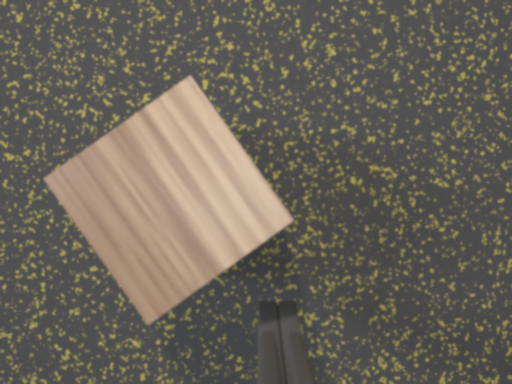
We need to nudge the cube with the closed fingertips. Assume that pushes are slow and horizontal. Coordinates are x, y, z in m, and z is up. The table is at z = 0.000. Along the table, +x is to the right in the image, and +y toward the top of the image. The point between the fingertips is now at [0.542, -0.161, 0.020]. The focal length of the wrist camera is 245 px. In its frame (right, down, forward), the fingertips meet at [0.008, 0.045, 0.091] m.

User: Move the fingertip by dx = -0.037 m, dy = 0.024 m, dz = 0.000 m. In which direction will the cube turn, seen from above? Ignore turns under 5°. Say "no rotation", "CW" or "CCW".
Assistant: CW

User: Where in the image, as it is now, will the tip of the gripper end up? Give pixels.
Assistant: [176, 246]

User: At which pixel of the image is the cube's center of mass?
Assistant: [191, 197]

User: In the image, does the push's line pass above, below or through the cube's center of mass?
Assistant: Below it

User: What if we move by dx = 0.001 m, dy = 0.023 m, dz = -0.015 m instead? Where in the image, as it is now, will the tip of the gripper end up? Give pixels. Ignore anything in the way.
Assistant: [274, 242]

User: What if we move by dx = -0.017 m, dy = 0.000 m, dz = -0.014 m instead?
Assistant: [233, 297]

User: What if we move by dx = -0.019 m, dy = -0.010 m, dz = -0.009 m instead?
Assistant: [228, 326]
